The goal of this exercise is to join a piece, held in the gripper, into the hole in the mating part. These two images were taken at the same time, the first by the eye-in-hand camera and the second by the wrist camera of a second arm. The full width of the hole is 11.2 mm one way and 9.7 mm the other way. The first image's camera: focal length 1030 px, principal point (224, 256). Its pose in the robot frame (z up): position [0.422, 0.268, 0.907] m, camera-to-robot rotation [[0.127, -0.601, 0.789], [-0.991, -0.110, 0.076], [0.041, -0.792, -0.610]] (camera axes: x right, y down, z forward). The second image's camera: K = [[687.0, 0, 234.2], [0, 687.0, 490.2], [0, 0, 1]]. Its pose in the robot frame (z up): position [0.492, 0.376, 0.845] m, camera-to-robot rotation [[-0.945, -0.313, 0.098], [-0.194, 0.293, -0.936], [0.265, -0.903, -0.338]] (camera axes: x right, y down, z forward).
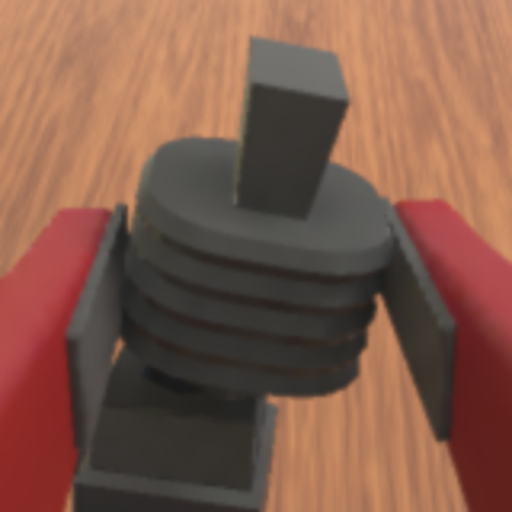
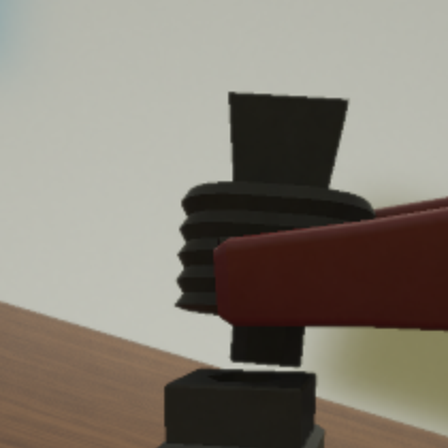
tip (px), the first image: (226, 374)
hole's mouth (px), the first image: (188, 370)
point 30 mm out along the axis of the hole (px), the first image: (206, 108)
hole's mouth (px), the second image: (244, 377)
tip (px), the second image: (265, 364)
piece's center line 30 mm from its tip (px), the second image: (285, 147)
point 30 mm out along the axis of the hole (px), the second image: (247, 145)
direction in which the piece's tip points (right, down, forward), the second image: [-0.08, 0.98, 0.19]
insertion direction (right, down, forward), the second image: [0.00, 0.95, 0.30]
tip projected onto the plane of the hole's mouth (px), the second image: (264, 373)
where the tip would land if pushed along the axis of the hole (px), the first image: (225, 384)
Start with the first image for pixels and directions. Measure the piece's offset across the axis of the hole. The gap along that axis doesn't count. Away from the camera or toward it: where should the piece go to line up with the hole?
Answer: Away from it
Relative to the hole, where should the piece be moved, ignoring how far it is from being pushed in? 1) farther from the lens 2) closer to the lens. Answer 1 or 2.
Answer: 1
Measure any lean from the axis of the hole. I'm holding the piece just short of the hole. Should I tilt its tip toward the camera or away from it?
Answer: Toward the camera.
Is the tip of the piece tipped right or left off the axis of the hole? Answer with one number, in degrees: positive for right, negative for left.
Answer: -7
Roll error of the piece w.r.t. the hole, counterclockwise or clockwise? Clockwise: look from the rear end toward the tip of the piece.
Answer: counterclockwise
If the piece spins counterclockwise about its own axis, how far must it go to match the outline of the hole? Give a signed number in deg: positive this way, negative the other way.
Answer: -7
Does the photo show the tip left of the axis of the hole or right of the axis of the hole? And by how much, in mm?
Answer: right, 4.2 mm
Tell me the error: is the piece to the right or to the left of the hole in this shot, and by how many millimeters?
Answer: To the right, 4.2 millimeters
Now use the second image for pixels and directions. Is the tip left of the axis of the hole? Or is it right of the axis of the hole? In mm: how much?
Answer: right, 2.9 mm
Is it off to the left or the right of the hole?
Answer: right
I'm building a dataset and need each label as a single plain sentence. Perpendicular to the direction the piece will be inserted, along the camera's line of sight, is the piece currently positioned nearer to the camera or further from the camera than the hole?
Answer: It is positioned further from the camera.
